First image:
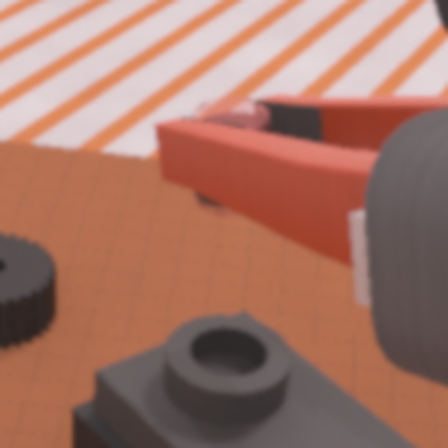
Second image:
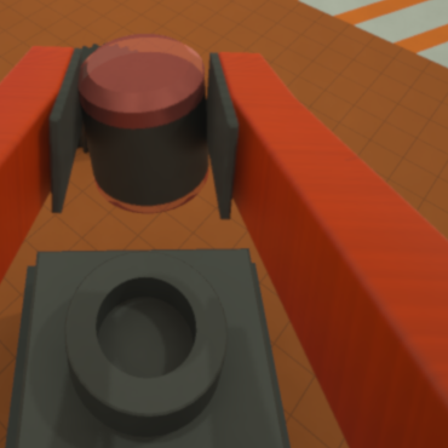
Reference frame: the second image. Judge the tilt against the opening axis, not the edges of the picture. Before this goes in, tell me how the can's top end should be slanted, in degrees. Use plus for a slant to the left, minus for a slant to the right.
-7°
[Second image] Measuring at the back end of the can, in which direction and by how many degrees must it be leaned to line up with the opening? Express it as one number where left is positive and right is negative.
-7°
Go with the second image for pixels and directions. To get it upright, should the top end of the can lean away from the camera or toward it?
toward
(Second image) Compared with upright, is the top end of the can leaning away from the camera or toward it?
away
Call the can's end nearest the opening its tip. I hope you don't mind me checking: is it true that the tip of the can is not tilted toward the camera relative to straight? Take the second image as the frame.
No
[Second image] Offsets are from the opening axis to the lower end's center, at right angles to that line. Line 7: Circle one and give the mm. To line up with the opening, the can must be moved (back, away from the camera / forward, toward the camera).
Forward, toward the camera, 4.5 mm
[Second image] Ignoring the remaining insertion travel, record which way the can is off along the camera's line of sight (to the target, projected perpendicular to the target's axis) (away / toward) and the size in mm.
Away, 4.5 mm
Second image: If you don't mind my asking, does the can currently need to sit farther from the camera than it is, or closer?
closer
